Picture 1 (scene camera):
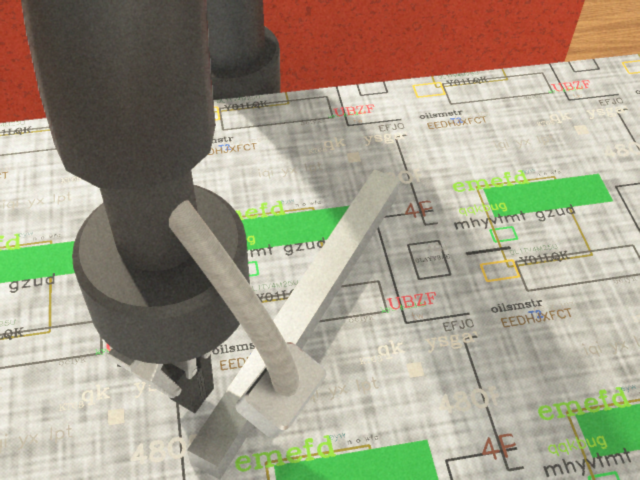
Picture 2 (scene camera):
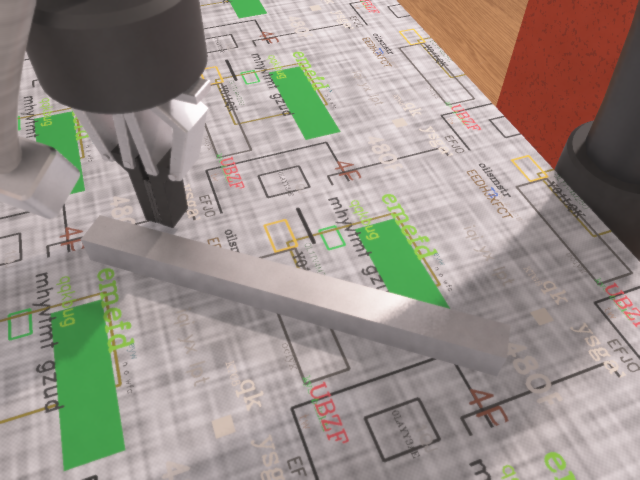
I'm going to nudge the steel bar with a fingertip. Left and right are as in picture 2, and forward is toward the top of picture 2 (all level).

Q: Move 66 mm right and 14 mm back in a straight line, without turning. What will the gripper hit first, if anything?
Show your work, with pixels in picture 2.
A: Path of the gripper's tip: (167, 213) to (266, 230)
Height above the table: 13 mm to 13 mm
Nothing is in the way.
Answer: Nothing
